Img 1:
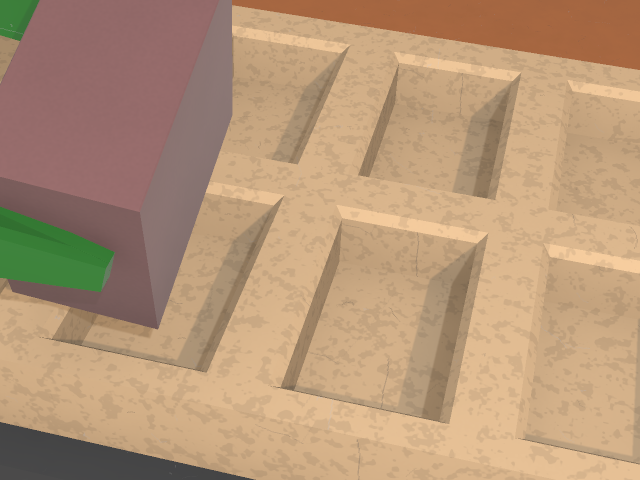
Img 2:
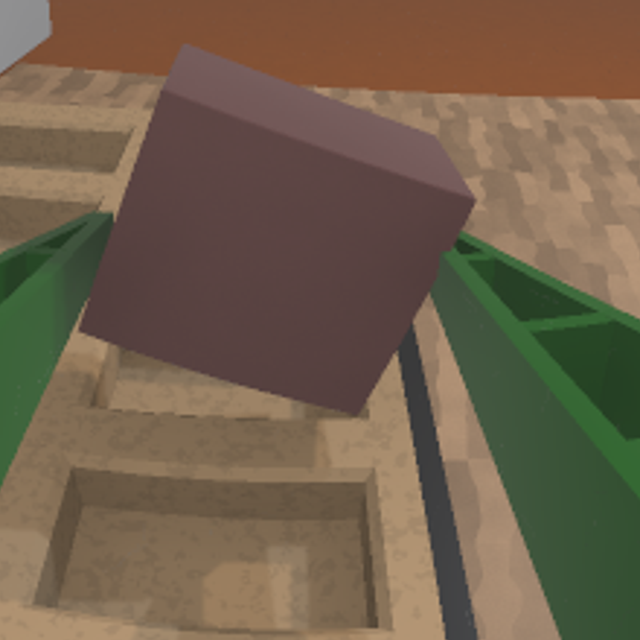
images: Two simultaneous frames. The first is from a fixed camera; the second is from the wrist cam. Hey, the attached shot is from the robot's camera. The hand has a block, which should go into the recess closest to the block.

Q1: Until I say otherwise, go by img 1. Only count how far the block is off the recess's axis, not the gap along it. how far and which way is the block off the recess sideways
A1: 7.9 mm left
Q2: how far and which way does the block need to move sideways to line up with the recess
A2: 7.9 mm right
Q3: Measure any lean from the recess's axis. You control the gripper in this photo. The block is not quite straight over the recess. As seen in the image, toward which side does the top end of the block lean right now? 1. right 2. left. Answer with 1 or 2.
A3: 2
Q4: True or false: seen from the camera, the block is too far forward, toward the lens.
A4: False
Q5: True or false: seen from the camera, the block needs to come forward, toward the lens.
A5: True
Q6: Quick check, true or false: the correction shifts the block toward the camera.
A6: True
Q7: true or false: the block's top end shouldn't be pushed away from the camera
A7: false
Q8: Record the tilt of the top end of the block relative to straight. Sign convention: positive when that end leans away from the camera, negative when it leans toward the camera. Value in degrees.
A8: -22°
